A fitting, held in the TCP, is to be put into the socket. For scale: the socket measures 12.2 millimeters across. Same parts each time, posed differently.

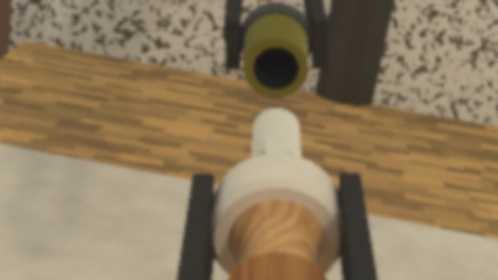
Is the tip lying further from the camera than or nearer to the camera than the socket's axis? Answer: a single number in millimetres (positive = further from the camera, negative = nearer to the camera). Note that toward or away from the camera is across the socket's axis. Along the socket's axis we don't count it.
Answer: 0.0

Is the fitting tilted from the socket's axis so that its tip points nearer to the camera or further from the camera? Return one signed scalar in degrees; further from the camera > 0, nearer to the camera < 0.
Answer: 0.0

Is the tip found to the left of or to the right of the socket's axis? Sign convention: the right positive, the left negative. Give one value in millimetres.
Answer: 0.0
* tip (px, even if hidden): [276, 128]
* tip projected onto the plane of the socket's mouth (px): [276, 68]

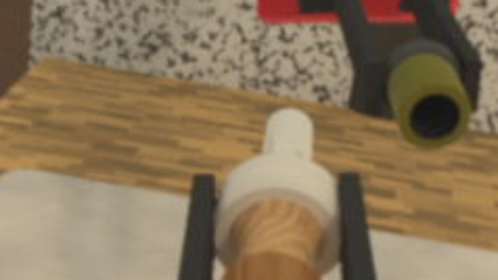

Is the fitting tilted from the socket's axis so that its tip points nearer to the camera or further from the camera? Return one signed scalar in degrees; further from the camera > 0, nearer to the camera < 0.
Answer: 1.4

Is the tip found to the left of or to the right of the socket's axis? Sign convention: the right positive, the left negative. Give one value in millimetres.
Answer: -33.3
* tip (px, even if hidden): [289, 128]
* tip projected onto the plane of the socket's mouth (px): [289, 123]

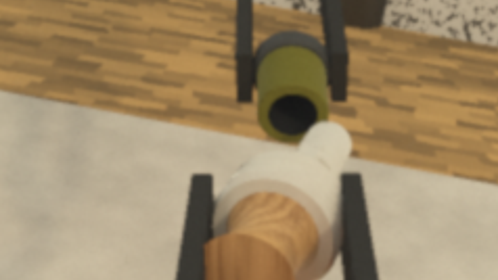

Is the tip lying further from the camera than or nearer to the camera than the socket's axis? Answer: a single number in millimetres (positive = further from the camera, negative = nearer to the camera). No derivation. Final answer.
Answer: 0.5

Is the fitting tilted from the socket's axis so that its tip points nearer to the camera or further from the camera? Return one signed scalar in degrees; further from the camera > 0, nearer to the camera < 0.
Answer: 14.0

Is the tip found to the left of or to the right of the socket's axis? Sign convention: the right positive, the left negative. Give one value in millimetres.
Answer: 8.2
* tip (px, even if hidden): [329, 142]
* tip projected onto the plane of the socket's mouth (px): [326, 114]

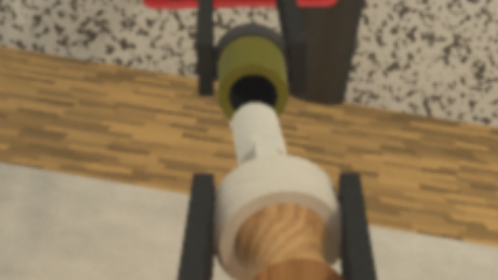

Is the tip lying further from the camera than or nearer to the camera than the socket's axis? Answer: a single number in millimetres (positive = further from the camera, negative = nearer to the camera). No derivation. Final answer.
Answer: -1.5

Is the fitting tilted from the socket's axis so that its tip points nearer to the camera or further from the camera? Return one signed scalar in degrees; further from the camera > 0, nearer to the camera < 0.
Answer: -1.9

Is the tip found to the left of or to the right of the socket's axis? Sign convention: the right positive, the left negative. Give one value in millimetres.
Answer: -0.1
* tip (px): [254, 122]
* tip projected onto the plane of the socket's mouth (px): [252, 90]
